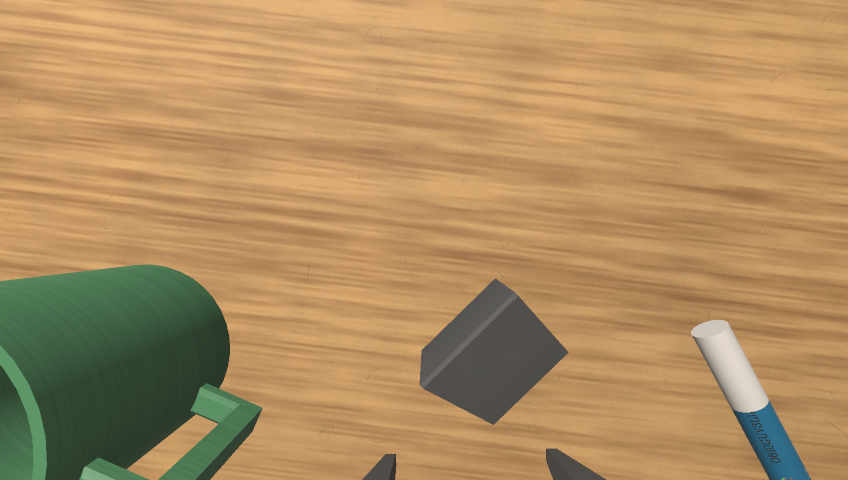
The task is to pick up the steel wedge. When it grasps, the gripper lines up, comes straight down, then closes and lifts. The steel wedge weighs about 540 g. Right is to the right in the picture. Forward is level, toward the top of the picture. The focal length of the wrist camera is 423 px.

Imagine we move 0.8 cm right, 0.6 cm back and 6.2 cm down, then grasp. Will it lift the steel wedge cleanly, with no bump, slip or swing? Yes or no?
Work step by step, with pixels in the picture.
Open fingertips: (425, 398) and (526, 395)
Their height above the table: 2.3 cm
Way in: clear.
The fingers overlap it by 0.9 cm from their tips.
They meet a corner or a slope.
That's too steep for friction to hold.
Answer: No
